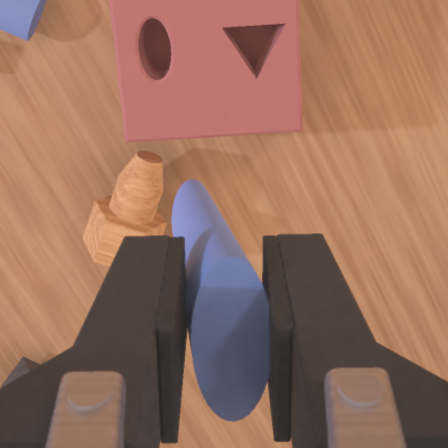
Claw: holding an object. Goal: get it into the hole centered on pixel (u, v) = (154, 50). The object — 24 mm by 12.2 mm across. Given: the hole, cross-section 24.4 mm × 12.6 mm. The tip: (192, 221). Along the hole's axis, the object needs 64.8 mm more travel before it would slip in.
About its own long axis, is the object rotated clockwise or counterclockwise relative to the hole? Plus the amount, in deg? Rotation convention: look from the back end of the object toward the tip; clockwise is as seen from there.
clockwise, 3 degrees
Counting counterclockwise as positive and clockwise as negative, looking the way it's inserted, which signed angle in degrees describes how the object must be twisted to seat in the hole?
3°
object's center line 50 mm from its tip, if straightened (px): (180, 341)
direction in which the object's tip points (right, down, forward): [-0.13, 0.03, 0.99]
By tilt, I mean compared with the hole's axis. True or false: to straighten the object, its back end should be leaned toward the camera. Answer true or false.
false
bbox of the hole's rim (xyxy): [138, 18, 171, 80]
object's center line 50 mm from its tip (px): (211, 276)
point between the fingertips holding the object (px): (224, 283)
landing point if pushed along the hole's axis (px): (200, 143)
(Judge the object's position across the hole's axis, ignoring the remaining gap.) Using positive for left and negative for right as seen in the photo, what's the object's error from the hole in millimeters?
-27.0 mm
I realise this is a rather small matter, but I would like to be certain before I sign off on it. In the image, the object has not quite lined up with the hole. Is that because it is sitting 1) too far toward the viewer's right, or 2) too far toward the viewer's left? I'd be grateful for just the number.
1
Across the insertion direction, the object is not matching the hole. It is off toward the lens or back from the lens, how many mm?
Back from the lens, 31.5 mm.
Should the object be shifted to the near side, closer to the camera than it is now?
Yes
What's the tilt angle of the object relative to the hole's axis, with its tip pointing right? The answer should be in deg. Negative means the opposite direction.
-3
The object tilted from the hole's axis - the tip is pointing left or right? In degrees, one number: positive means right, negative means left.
-3
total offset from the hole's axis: 41.5 mm
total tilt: 17 degrees
